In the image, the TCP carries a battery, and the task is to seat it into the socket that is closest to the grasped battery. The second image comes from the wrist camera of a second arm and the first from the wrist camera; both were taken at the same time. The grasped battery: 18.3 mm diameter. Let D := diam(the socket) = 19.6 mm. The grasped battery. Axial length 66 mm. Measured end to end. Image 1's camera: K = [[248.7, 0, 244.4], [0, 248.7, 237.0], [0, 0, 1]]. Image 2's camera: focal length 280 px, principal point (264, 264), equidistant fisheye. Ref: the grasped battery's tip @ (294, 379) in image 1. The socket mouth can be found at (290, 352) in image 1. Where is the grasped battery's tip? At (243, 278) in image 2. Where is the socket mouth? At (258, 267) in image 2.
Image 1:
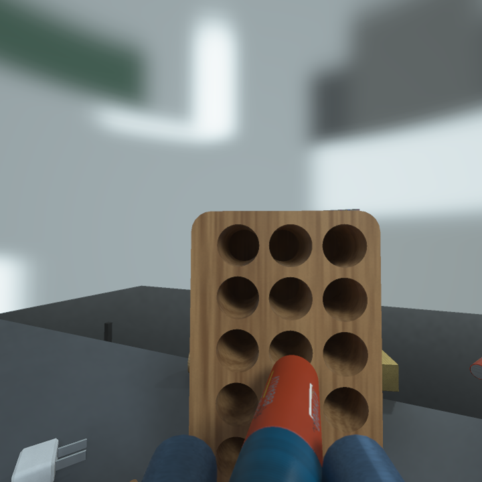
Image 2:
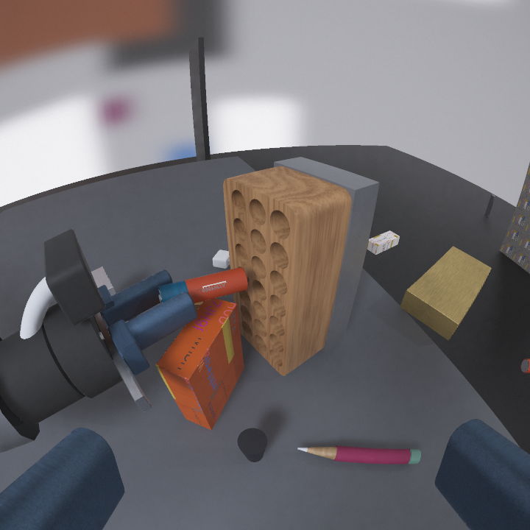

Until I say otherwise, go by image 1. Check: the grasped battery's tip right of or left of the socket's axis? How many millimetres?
left, 1.4 mm

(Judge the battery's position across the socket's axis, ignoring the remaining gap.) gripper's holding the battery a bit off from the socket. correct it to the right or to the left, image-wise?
to the right

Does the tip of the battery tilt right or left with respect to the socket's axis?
right

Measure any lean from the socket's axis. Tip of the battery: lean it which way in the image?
Left

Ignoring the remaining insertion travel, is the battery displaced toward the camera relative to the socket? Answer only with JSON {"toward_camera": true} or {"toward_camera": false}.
{"toward_camera": false}

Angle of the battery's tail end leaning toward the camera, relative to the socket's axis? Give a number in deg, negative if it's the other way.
7

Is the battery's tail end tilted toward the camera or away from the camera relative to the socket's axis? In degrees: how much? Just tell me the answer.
toward, 7 deg
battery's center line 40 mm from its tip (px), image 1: (282, 454)
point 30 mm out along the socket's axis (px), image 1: (301, 391)
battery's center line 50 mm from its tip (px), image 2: (180, 293)
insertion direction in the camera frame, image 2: [0.79, -0.37, 0.50]
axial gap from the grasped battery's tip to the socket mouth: 14.8 mm
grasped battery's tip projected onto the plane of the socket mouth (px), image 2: (258, 271)
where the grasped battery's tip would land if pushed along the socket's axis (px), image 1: (289, 361)

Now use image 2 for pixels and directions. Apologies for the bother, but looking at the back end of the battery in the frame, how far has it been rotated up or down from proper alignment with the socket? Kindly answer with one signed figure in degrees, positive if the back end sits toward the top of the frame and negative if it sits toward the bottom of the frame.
+11°

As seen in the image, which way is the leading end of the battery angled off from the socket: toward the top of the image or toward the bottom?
bottom
